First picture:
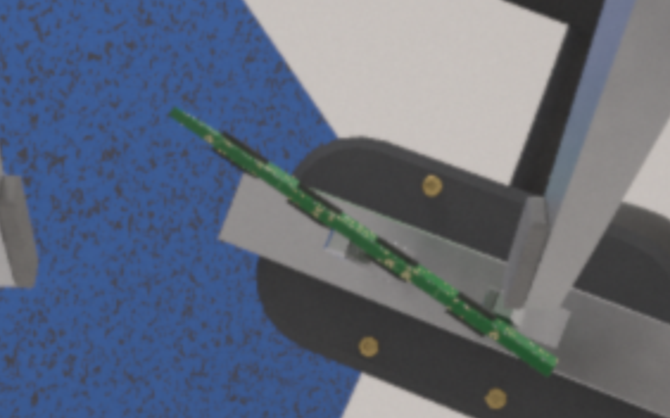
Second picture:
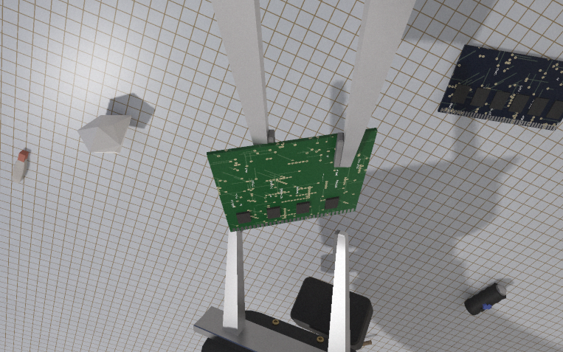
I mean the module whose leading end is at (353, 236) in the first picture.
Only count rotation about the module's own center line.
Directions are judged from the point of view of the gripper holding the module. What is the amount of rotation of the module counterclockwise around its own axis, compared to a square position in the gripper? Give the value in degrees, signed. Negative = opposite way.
+13

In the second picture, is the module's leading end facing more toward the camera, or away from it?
Away
